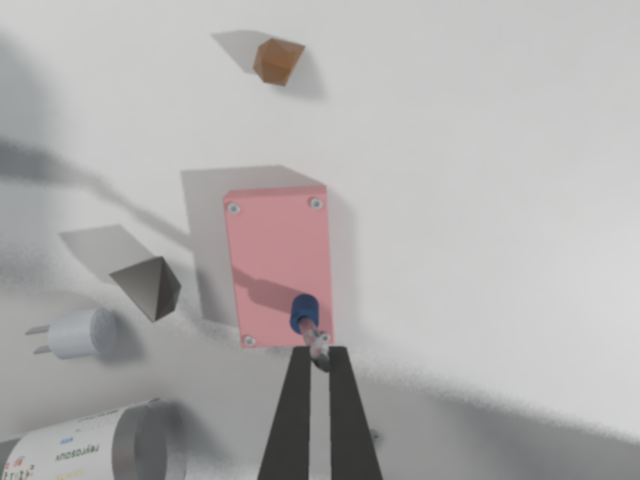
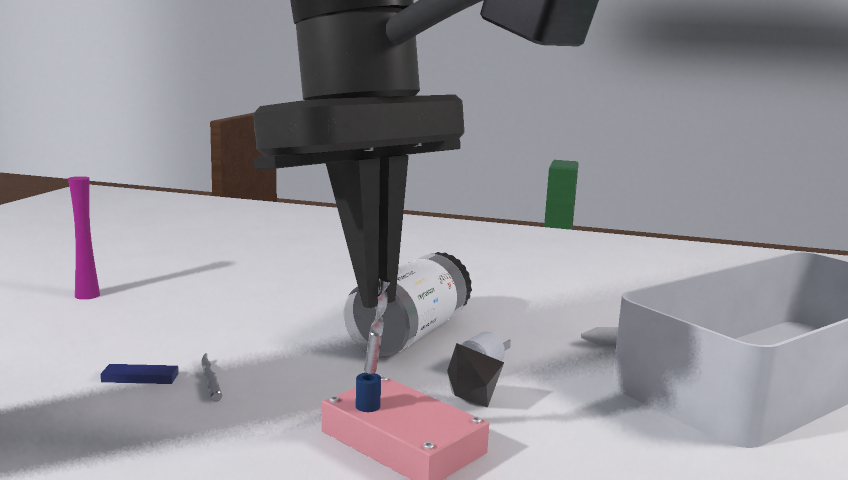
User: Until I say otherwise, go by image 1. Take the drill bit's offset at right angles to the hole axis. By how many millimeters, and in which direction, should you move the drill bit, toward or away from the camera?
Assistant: 2.3 mm away from the camera
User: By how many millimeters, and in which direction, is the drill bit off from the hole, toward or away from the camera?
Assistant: 2.3 mm toward the camera
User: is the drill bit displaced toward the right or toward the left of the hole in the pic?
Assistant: toward the right
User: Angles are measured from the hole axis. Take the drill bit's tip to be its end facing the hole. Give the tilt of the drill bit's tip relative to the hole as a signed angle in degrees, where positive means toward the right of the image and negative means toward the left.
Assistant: -6.1°
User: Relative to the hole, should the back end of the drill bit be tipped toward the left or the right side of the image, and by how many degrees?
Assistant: Toward the left side, 6.1 degrees
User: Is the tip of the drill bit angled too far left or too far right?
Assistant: Too far left
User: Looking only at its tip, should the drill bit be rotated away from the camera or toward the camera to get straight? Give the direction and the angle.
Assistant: Toward the camera, 17.4°
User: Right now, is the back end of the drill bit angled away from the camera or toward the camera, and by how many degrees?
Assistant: Toward the camera, 17.4 degrees
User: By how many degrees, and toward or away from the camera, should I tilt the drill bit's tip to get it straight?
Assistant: 17.4 degrees, toward the camera.
